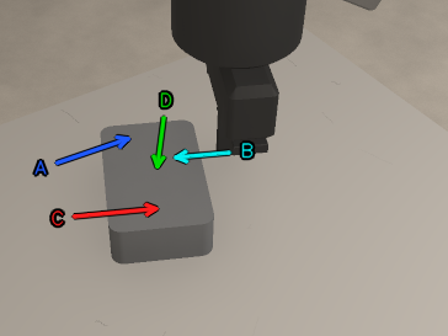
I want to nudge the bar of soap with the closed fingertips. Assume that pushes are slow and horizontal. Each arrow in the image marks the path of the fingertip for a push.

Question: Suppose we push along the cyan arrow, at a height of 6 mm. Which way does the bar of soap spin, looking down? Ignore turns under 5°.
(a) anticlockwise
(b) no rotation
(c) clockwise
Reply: a
